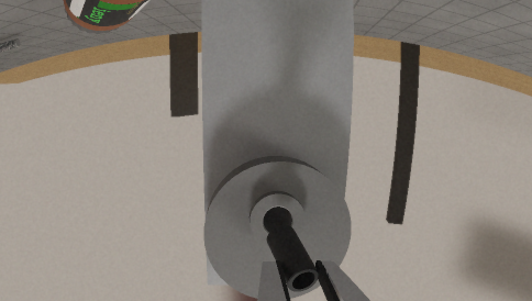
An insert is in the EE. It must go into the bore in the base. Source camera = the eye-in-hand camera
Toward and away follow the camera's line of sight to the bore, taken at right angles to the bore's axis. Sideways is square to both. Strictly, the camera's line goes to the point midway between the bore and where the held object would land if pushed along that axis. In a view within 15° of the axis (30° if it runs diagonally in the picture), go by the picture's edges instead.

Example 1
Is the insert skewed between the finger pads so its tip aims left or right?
Left
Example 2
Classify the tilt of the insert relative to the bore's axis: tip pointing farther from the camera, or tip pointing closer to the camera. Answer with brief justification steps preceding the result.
If it were straight, the insert would be seen about 23° from end-on
It's seen about 45° from end-on
Its rear end leans 45 - 23 = 22° farther from the camera, so its tip points closer to the camera
=> Closer
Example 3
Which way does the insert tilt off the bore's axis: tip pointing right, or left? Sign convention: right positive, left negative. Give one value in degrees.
-6
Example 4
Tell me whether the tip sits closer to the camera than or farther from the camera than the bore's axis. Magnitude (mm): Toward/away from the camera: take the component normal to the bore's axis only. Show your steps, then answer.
Tip at x=280, y=236, bore at x=277, y=221
Gap along the axis ≈ 11.8 mm
Pushed straight in, it lands at x=277, y=227
Its miss has a component of 6.0 px farther from the camera
Scale that way ≈ 1.94 px/mm
Offset = 6.0 / 1.94 = 3.1 mm
=> Farther, 3.1 mm
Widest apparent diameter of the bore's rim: 29 px
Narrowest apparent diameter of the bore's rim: 27 px
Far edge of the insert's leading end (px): x=283, y=246
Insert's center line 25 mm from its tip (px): x=301, y=276
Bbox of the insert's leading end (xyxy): [266, 224, 294, 248]
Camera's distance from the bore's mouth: 16.2 cm
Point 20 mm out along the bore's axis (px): x=283, y=236
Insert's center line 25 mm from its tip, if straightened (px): x=289, y=261
